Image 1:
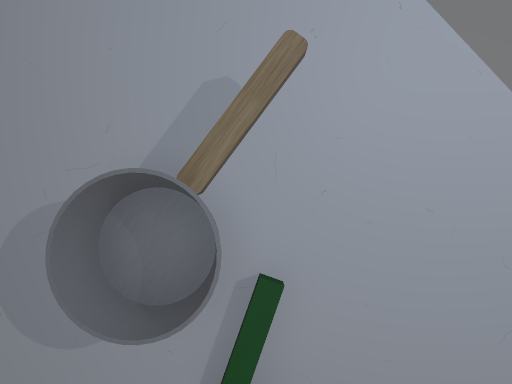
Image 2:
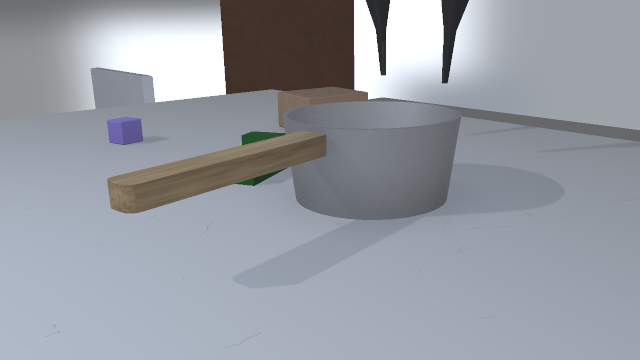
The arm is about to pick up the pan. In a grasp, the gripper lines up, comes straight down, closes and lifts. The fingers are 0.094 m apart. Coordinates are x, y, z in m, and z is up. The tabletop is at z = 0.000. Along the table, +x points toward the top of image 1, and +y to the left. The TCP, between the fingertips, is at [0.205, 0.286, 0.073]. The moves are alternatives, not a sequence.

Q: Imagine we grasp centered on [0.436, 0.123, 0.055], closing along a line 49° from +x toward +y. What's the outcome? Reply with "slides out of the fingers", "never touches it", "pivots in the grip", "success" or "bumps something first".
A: bumps something first

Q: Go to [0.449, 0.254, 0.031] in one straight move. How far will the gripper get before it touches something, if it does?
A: About 0.076 m
